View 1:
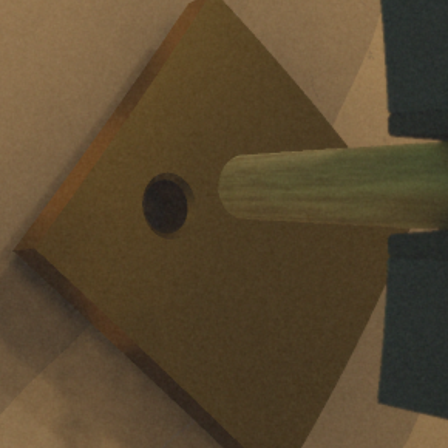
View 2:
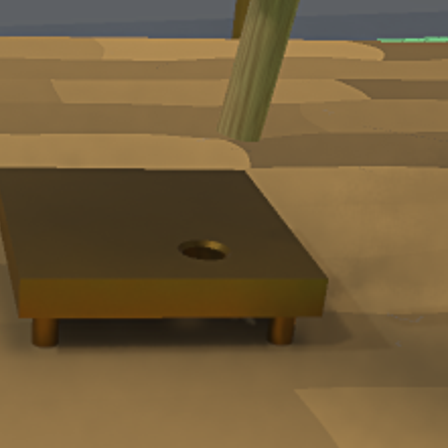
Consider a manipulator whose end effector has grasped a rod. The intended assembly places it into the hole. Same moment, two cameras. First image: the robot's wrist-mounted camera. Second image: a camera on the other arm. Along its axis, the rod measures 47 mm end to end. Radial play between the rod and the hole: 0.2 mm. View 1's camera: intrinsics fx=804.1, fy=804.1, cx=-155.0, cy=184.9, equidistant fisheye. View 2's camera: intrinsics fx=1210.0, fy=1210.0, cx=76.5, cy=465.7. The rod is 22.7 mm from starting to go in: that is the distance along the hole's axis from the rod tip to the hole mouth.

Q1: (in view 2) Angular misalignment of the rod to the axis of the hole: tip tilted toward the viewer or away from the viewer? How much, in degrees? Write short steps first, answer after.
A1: If it were straight, the rod would be seen about 74° from end-on
It's seen about 77° from end-on
Its back end leans 77 - 74 = 3° away from the viewer, so its tip points toward the viewer
=> Toward, 3°
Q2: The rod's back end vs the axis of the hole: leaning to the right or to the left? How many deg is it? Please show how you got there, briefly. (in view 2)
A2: Tip at x=237, y=134
20 mm back along its center line: x=270, y=17
If it were straight, that would be at x=252, y=15
The difference has a component of 17.9 px to the right
At about 6.04 px/mm, that's 17.9 / 6.04 = 3.0 mm
Its back end leans asin(3.0 / 20) = 9° that way, so its tip points to the left
=> Right, 9°
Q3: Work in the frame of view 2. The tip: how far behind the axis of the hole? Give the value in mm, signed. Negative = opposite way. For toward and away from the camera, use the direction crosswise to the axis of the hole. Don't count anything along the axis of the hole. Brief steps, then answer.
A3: View 2: tip at x=237, y=134, hole at x=204, y=250
View 1: tip at x=244, y=186, hole at x=169, y=205
Let g be the gap along the axis, d the offset away from view 2's camera, and s the offset to the right in view 2
s ≈ 3.5 mm
In view 2 it looks 20.3 mm out along the axis: 0.93 g + 0.36 d = 20.3
In view 1 it looks -0.7 mm across the axis (down is positive): 0.9 d + 0.43 s = -0.7
Solving: g = 22.8 mm, d = -2.4 mm
=> -2.4
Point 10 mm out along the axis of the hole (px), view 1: x=209, y=198
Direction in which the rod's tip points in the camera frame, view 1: [-0.11, 0.00, 0.99]
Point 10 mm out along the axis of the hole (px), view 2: x=210, y=198
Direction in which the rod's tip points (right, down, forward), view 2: [-0.21, 0.85, 0.49]
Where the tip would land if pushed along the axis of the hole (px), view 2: x=222, y=256
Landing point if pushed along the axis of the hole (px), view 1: x=146, y=205
